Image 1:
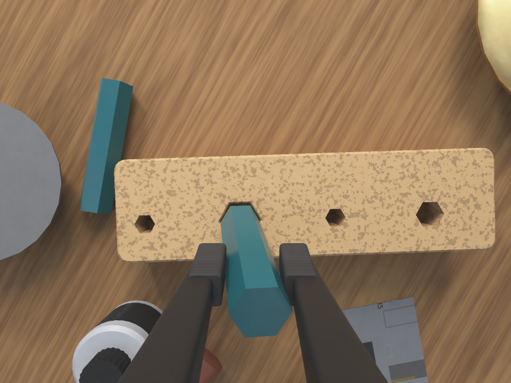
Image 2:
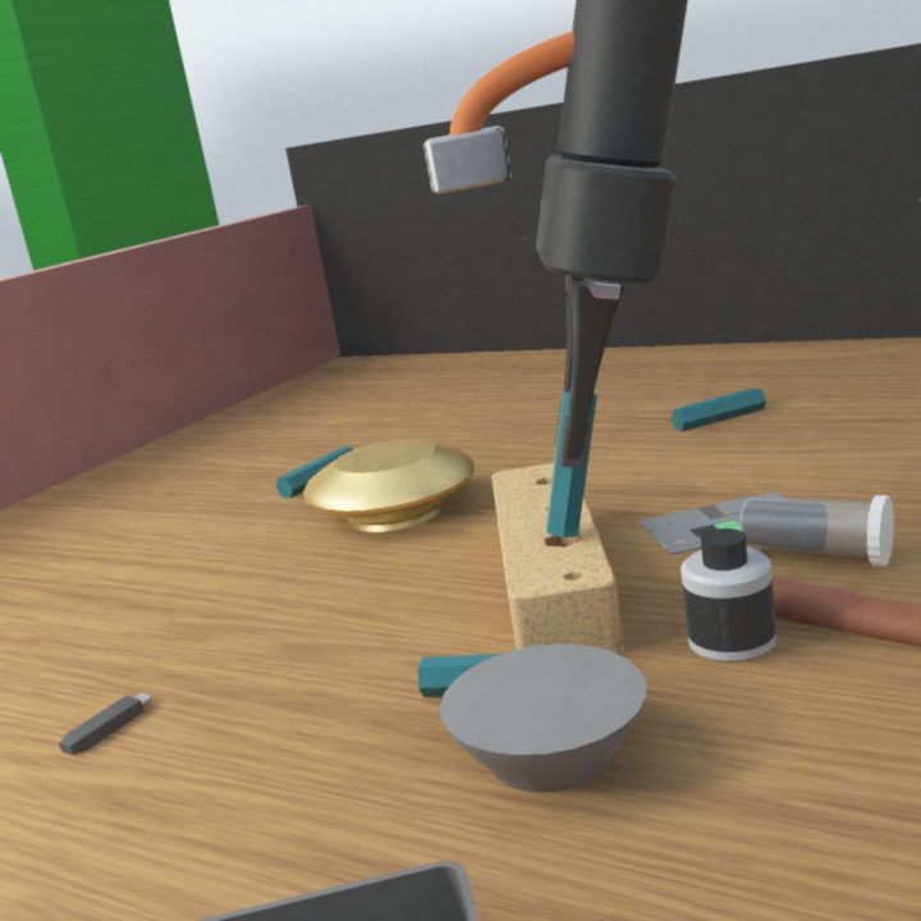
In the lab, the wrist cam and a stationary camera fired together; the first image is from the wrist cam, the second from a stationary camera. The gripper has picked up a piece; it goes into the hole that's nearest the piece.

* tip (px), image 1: (240, 221)
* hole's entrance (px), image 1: (240, 221)
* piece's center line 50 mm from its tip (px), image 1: (252, 276)
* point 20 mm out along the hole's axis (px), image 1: (238, 226)
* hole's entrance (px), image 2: (562, 539)
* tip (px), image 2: (561, 532)
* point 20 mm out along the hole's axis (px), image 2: (557, 502)
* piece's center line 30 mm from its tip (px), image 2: (569, 473)
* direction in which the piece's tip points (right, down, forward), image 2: [-0.11, 0.97, 0.20]
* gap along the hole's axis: 3.7 mm
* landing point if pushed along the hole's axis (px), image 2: (562, 539)
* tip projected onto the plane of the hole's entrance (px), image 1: (240, 220)
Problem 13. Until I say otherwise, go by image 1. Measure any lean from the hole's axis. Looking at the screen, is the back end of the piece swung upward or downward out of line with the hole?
downward
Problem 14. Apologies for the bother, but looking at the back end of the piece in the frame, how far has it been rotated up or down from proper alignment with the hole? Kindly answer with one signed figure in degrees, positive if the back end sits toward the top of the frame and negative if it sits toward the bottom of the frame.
-15°
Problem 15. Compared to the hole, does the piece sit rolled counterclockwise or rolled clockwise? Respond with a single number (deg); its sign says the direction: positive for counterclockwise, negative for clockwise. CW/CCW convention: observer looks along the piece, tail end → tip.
-2
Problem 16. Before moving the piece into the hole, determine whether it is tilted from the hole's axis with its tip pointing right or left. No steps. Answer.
left
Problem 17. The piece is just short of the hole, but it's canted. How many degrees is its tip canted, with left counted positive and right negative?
+6°
